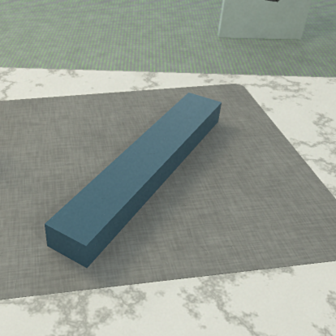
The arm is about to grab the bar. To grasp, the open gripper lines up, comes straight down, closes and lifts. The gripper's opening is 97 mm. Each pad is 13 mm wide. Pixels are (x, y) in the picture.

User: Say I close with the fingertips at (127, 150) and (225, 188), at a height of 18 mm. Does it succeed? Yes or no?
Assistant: Yes
